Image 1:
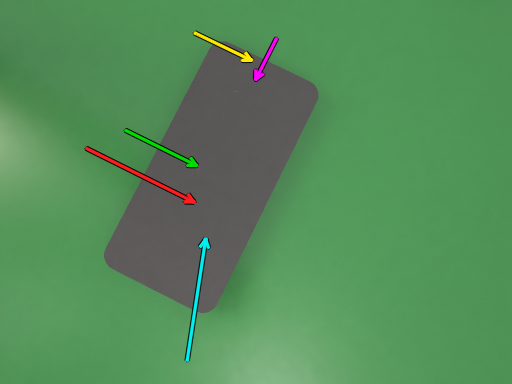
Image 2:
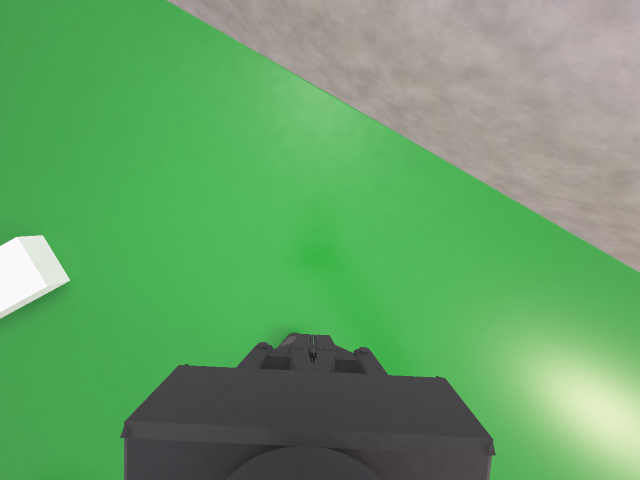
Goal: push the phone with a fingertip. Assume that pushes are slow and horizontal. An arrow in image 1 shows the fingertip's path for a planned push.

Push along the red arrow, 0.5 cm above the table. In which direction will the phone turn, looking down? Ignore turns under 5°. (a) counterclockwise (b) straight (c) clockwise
a

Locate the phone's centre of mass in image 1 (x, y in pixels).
(214, 174)
